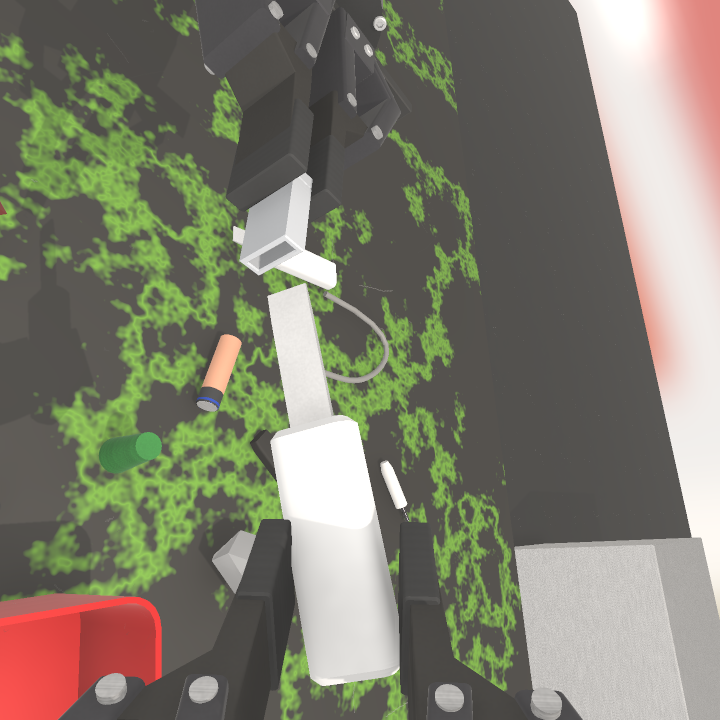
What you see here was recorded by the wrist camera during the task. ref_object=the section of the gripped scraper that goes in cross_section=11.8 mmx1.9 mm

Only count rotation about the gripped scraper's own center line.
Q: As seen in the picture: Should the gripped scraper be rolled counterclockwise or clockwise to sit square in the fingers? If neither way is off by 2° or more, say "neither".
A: Clockwise
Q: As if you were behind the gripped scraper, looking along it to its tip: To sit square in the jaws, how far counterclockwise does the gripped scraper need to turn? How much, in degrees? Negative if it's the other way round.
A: -17
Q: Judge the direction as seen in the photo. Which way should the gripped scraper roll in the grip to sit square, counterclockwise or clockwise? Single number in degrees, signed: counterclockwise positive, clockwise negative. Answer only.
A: -17
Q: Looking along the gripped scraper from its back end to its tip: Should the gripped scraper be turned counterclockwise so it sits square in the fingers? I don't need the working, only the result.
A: No
